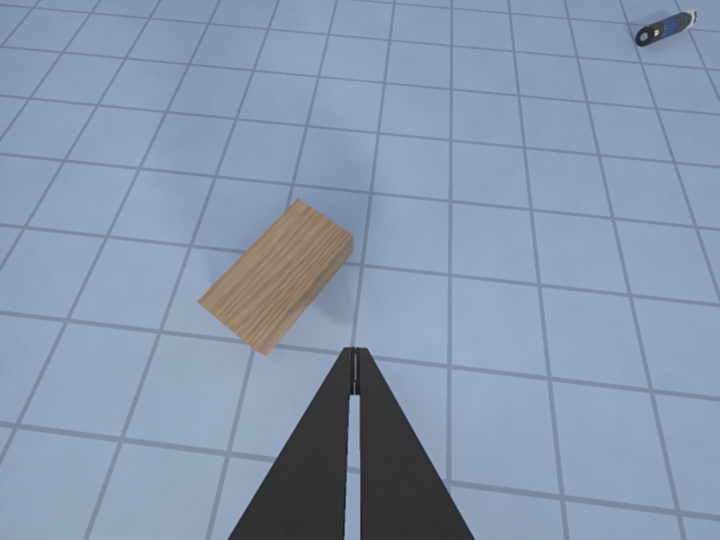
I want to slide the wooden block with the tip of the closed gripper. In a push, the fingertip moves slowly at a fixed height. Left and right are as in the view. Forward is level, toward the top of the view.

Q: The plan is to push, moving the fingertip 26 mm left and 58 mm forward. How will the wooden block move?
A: It slides, and turns counterclockwise by about 30° (seen from above).
